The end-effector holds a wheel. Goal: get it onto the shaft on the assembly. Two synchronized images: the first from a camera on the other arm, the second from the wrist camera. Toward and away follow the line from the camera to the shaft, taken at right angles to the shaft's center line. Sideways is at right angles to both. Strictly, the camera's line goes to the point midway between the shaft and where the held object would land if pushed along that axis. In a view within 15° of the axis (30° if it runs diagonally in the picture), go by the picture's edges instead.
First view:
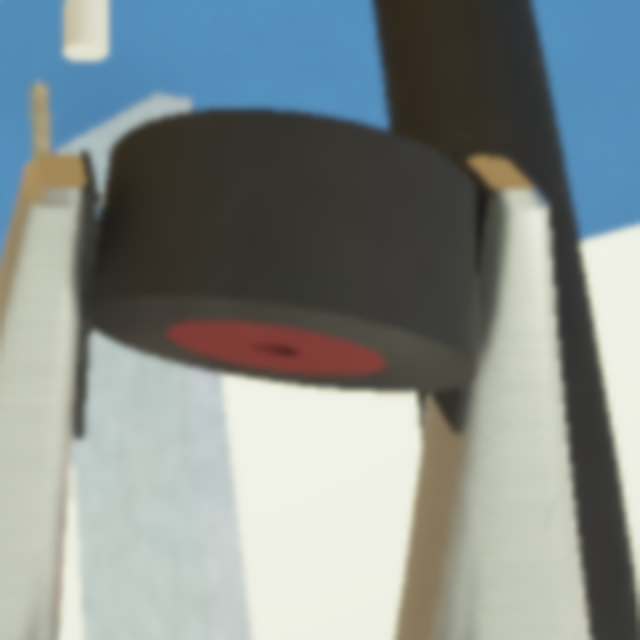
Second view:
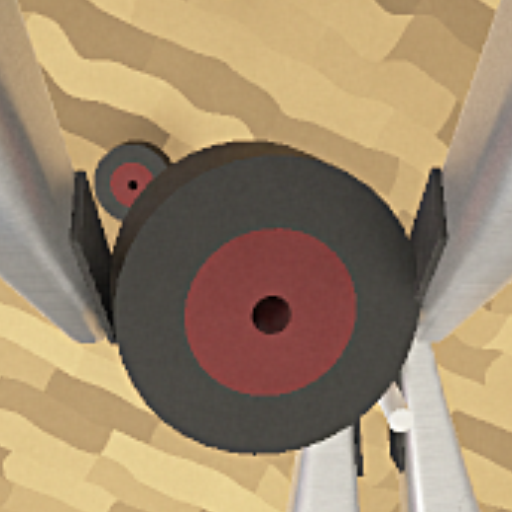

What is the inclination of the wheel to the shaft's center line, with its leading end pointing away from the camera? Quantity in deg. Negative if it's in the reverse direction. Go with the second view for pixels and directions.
-3
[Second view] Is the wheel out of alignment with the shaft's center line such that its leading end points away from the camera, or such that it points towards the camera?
Towards
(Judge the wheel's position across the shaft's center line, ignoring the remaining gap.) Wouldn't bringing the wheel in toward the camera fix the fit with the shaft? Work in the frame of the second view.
No
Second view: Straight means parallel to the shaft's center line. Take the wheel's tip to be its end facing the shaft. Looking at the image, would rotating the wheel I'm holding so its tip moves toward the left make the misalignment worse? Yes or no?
Yes
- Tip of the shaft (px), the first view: [85, 52]
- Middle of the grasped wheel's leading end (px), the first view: [286, 174]
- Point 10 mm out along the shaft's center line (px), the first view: [83, 167]
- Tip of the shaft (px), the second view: [401, 420]
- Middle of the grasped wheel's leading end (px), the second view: [245, 278]
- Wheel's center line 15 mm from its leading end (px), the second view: [267, 309]
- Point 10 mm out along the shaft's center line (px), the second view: [416, 449]
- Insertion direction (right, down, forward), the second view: [-0.02, -0.37, 0.93]
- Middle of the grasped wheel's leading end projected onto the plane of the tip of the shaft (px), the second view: [244, 273]
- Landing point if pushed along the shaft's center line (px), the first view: [285, 150]
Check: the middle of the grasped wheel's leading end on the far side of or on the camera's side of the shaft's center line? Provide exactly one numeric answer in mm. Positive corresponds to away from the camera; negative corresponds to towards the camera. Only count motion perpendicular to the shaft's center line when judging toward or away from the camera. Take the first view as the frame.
27.0
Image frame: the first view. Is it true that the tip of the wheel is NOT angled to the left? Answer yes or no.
yes
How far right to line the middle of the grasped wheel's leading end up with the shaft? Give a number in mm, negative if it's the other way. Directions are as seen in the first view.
-18.3
